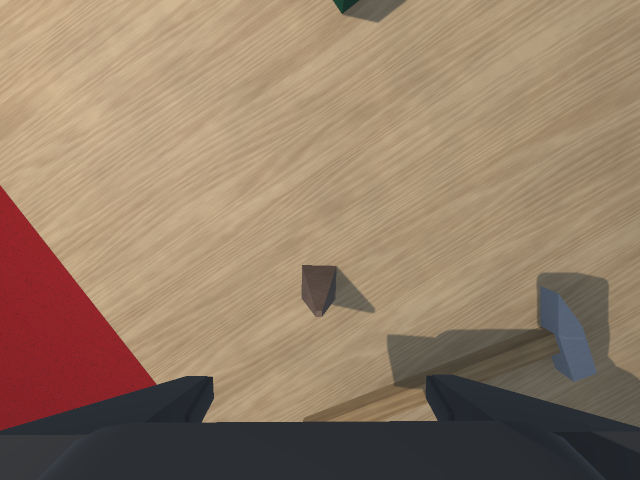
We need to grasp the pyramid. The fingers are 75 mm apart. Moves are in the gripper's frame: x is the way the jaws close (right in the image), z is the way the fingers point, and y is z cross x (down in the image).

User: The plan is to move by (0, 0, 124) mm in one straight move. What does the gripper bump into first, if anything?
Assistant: Nothing
